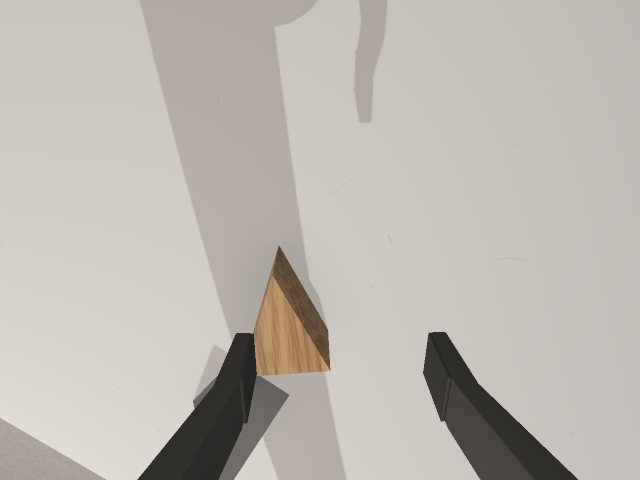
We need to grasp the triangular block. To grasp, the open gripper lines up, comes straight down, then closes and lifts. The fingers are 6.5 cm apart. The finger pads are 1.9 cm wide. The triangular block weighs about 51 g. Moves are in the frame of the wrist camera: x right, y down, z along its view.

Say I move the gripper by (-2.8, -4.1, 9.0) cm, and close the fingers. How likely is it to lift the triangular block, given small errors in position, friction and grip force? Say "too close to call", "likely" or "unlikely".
too close to call

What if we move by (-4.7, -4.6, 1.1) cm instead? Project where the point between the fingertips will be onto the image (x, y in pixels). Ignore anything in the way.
(225, 233)

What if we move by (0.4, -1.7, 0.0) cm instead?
(350, 307)
